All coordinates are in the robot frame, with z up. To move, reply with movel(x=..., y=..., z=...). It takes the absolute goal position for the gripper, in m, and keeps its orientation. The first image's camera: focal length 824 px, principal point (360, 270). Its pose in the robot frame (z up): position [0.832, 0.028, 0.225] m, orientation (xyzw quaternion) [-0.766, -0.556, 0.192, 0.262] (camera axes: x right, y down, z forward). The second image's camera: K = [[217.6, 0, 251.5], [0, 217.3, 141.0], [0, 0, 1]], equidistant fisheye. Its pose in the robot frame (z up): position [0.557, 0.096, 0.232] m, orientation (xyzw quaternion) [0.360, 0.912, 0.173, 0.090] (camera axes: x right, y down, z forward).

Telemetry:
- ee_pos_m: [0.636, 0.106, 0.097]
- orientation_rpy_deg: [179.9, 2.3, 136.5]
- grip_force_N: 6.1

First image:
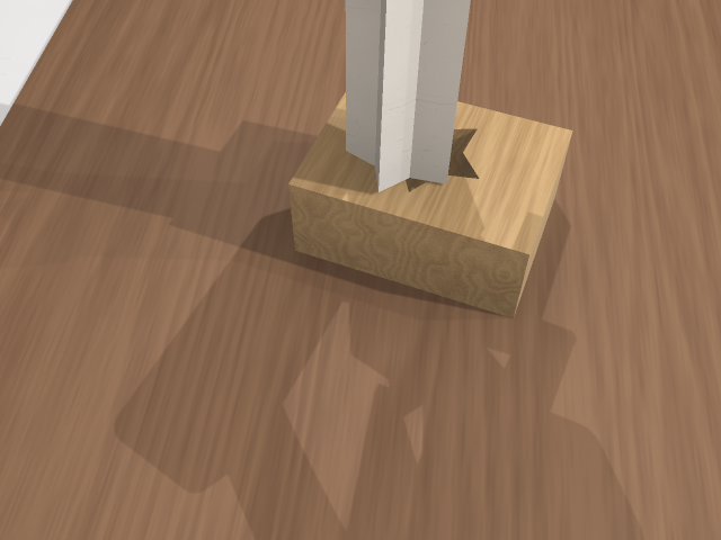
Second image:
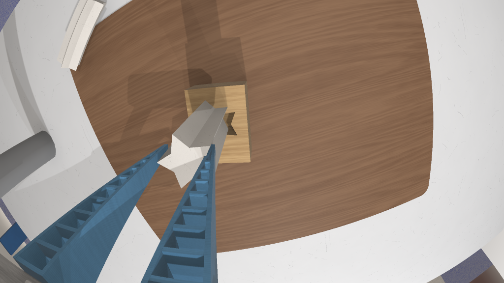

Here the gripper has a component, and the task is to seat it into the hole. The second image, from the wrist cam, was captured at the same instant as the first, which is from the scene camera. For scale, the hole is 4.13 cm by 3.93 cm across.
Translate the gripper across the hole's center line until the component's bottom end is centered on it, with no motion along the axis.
movel(x=0.636, y=0.116, z=0.097)
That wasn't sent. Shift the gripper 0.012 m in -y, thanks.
movel(x=0.636, y=0.094, z=0.097)
